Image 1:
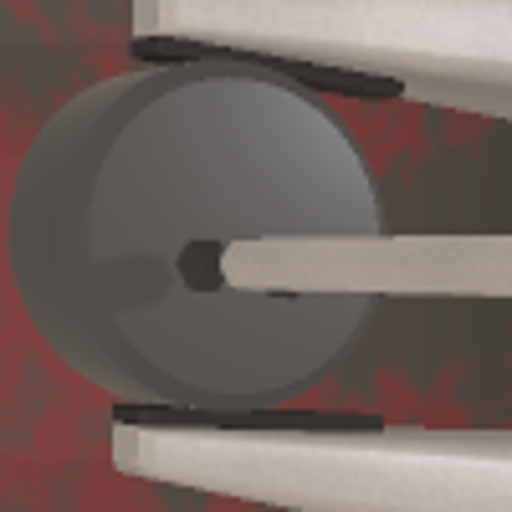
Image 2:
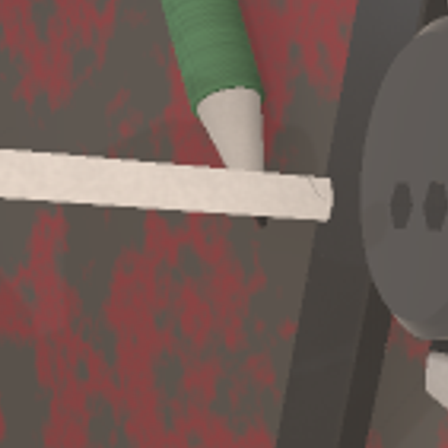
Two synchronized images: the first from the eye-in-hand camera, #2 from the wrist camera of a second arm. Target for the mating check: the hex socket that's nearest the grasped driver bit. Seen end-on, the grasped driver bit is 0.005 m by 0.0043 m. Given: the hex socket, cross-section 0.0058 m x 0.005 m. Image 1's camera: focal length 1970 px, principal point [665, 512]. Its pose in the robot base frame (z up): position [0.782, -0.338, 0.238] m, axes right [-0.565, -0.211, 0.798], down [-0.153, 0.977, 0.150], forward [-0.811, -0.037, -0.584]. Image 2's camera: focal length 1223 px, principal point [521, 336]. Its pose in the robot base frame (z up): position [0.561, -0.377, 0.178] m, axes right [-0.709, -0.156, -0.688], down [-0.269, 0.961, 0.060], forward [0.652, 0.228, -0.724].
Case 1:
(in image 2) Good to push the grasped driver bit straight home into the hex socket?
Yes. It's lined up and straight, so push it straight in.
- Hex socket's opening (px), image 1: [204, 264]
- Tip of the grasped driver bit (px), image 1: [242, 264]
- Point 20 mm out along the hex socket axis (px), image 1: [301, 265]
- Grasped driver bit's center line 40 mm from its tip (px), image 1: [475, 265]
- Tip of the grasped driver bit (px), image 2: [326, 199]
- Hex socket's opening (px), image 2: [400, 205]
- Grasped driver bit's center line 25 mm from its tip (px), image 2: [73, 179]
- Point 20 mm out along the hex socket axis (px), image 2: [216, 190]
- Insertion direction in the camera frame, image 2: [0.86, 0.02, 0.51]
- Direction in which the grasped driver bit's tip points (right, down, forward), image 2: [0.86, 0.02, 0.51]
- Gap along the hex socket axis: 8.4 mm
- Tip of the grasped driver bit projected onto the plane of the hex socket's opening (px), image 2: [400, 205]
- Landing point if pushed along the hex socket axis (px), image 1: [204, 264]
